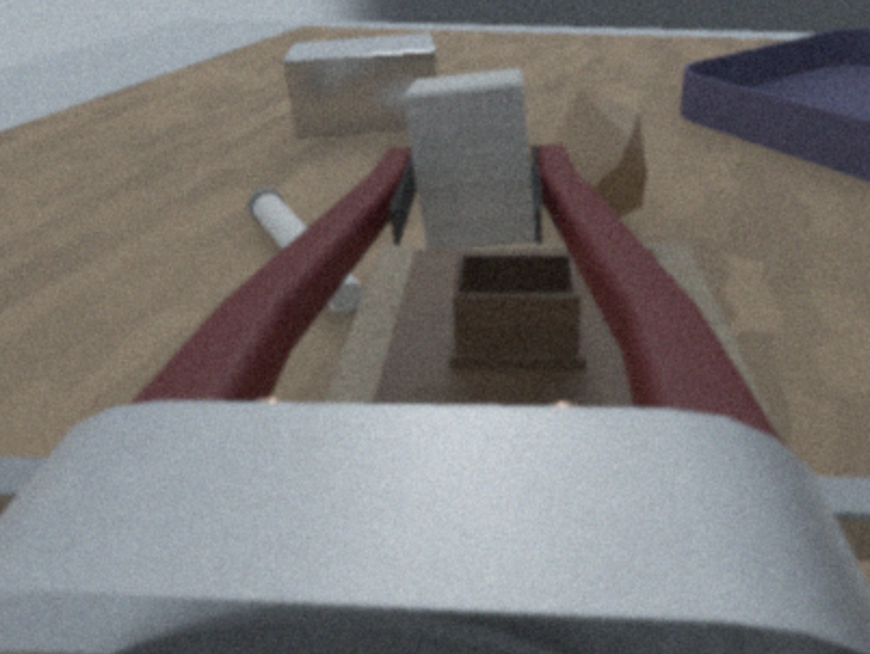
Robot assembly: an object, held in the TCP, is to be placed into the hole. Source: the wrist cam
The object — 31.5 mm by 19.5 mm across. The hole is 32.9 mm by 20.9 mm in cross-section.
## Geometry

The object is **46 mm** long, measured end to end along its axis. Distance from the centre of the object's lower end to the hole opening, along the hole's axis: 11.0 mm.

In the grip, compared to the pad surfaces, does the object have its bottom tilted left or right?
right
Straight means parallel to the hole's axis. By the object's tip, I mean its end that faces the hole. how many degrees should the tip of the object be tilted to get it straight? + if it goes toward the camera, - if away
-4°
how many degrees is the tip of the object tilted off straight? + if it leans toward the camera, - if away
+4°
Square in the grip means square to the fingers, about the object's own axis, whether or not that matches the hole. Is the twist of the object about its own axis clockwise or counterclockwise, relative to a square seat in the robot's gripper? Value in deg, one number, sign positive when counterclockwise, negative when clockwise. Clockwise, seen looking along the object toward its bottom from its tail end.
0
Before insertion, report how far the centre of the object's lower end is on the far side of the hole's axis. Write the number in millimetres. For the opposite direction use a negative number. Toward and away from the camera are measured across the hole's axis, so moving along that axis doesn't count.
5
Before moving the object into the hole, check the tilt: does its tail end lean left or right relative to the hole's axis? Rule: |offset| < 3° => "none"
left
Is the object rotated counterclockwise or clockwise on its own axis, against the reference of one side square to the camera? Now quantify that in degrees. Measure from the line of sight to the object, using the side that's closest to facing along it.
clockwise, 6°
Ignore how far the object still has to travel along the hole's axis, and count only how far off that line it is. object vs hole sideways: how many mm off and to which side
9 mm, left
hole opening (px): (515, 273)
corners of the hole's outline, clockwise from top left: (463, 255), (569, 255), (574, 293), (458, 293)
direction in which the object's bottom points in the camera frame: [0.13, 0.92, 0.37]
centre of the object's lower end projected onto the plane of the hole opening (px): (484, 264)
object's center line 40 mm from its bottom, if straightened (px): (478, 104)
